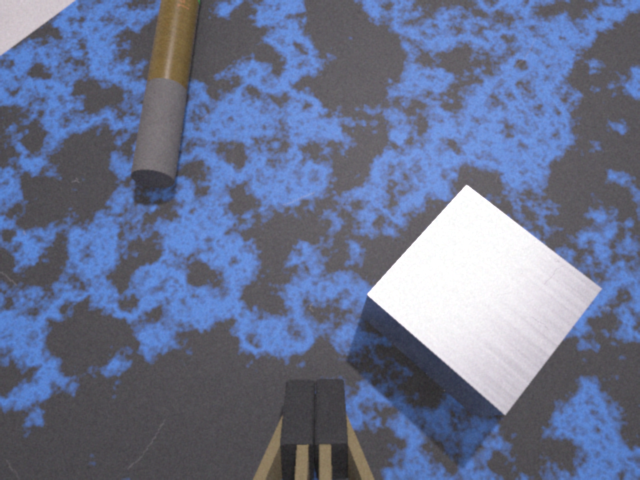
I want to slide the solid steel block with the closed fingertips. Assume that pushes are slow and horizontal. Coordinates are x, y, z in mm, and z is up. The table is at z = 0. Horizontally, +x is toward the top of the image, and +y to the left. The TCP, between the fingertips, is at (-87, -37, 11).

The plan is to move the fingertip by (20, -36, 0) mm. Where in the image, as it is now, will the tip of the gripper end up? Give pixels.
(421, 332)

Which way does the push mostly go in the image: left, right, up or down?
right

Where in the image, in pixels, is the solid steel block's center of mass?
(469, 303)

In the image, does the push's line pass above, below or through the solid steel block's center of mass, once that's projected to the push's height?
Through it

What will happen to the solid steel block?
It slides along with almost no turn.
